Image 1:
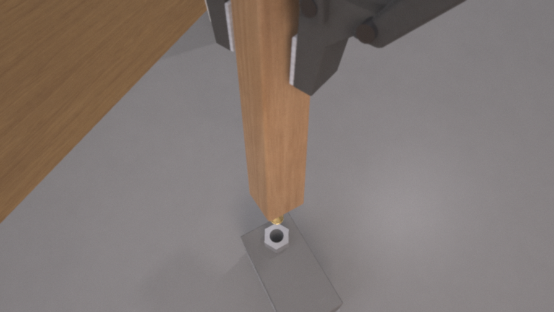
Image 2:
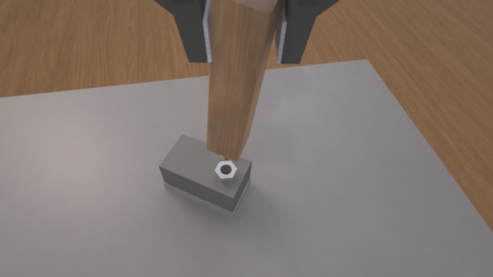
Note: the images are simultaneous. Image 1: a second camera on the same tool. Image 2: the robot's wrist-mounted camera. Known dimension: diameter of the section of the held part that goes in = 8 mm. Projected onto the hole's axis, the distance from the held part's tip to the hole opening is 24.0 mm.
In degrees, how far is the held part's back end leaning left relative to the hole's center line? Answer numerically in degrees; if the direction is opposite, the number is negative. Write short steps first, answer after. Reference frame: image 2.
Tip at [226, 155]
50 mm back along its center line: [231, 118]
If it were straight, that would be at [226, 108]
The difference has a component of 5.2 px right
At about 1.78 px/mm, that's 5.2 / 1.78 = 2.9 mm
Its back end leans asin(2.9 / 50) = 3° that way, so its tip points left
Final answer: -3
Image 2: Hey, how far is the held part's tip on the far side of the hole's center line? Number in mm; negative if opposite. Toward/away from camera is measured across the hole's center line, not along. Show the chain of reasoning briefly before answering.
Image 2: tip at [226, 155], hole at [226, 169]
Image 1: tip at [276, 218], hole at [276, 235]
Let g be the gap along the axis, d the offset away from image 2's camera, and s the offset to the right in image 2
s ≈ 0.0 mm
In image 2 it looks 10.0 mm out along the axis: 0.5 g + 0.87 d = 10.0
In image 1 it looks 9.5 mm out along the axis: 0.33 g - 0.67 d + 0.66 s = 9.5
Solving: g = 24.1 mm, d = -2.3 mm
Final answer: -2.3
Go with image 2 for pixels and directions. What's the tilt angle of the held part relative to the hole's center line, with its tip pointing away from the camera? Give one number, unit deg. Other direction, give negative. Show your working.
If it were straight, the held part would be seen about 33° from end-on
It's seen about 24° from end-on
Its back end leans 33 - 24 = 9° towards the camera, so its tip points away from the camera
Final answer: 9
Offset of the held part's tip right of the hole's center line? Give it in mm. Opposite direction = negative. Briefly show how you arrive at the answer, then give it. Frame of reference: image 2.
Tip at [226, 155], hole at [226, 169]
Gap along the axis ≈ 24.0 mm
Pushed straight in, it lands at [226, 172]
Its miss has a component of 0.1 px right
Scale that way ≈ 1.28 px/mm
Offset = 0.1 / 1.28 = 0.1 mm
Final answer: 0.1
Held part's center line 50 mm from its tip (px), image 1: [275, 163]
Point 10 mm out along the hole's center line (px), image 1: [275, 230]
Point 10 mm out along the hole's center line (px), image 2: [226, 162]
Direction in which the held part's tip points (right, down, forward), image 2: [-0.12, 0.46, 0.88]
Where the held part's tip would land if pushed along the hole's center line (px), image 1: [278, 232]
